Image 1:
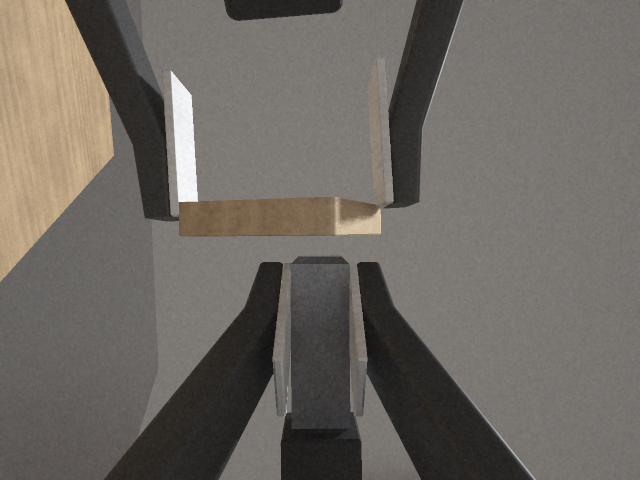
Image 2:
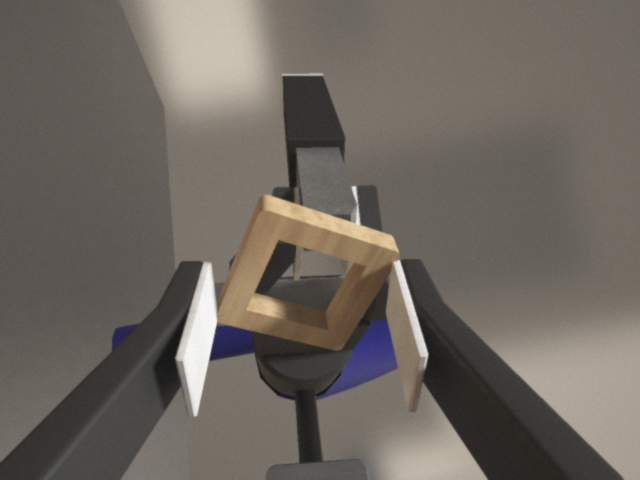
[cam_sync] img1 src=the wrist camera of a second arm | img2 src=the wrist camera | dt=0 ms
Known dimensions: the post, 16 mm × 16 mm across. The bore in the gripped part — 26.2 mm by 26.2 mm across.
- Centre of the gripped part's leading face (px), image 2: (303, 270)
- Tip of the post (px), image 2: (330, 232)

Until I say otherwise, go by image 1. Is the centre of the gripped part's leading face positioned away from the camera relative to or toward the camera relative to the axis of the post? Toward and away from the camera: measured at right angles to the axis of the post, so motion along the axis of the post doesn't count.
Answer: Toward

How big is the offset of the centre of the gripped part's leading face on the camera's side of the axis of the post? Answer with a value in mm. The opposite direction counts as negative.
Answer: +9.3
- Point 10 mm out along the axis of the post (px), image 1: (319, 221)
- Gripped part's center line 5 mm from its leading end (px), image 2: (304, 281)
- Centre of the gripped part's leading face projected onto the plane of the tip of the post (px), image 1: (288, 257)

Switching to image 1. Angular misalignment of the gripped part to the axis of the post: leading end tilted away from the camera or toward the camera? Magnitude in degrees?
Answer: 1 deg away
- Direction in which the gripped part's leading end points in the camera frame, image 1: [0.01, 1.00, 0.02]
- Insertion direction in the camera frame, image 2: [-0.09, -0.54, 0.83]

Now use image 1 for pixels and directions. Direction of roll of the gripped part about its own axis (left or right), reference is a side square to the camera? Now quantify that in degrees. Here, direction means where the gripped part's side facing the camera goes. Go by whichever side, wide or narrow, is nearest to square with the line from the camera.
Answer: 26 deg left
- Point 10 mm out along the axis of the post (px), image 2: (334, 251)
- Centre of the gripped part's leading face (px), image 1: (288, 235)

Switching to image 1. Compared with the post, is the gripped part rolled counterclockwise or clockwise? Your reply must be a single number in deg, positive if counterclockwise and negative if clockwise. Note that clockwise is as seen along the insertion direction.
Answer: -23
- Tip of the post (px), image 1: (319, 255)

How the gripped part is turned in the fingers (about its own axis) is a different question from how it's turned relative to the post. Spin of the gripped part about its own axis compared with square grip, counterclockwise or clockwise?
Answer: Clockwise
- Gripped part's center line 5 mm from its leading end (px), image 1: (288, 216)
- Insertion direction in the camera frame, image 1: [0.01, 1.00, -0.01]
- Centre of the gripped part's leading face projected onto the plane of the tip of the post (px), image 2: (302, 259)
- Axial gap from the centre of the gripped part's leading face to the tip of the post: 5.8 mm

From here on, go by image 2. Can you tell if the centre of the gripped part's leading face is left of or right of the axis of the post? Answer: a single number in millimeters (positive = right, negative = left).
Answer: -9.6
